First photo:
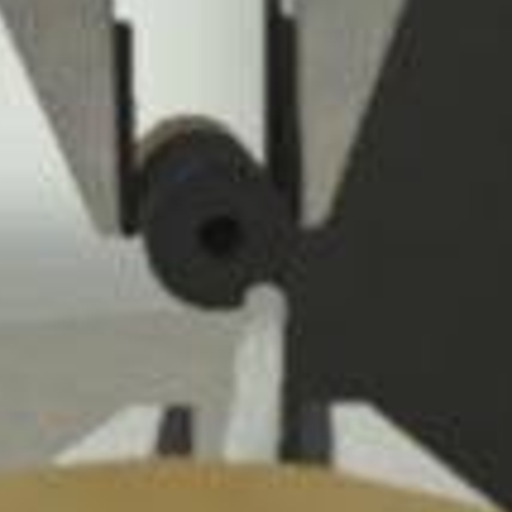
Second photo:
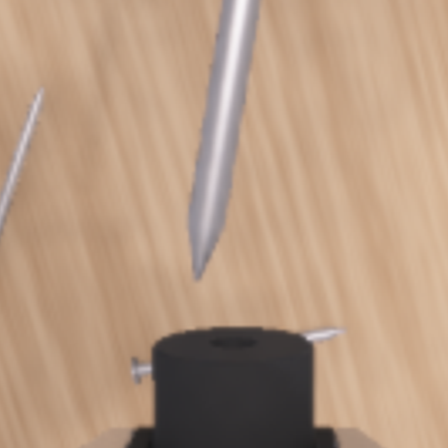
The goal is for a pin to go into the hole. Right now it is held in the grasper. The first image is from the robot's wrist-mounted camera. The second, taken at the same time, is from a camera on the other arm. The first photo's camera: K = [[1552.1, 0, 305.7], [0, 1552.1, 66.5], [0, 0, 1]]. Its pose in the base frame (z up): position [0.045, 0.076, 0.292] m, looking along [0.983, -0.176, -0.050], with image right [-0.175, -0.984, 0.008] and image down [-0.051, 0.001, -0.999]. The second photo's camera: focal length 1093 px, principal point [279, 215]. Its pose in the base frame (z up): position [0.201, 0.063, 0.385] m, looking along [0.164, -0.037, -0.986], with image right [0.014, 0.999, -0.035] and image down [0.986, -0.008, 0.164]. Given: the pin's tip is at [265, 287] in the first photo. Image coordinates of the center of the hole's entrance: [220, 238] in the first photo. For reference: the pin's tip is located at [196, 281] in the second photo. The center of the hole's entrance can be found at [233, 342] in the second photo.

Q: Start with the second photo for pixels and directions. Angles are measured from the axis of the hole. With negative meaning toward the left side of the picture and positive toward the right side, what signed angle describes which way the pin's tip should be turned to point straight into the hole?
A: +9°
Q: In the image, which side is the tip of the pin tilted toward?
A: Left
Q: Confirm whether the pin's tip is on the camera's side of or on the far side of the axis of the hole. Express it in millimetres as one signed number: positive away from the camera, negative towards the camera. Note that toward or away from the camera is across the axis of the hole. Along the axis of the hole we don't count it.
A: +5.2
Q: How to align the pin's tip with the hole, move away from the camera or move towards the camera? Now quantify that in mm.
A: towards, 5.2 mm
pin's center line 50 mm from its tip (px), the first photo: [252, 444]
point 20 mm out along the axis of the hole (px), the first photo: [240, 276]
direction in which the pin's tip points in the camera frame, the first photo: [0.00, -0.14, 0.99]
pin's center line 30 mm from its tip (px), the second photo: [236, 35]
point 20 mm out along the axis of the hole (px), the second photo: [232, 172]
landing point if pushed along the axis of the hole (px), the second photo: [197, 333]
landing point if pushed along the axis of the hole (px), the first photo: [258, 274]
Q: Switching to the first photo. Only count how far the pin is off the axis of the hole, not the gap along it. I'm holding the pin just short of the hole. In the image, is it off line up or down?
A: down
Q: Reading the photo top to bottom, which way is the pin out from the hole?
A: Toward the bottom
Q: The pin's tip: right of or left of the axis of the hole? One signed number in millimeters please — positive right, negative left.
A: +4.7
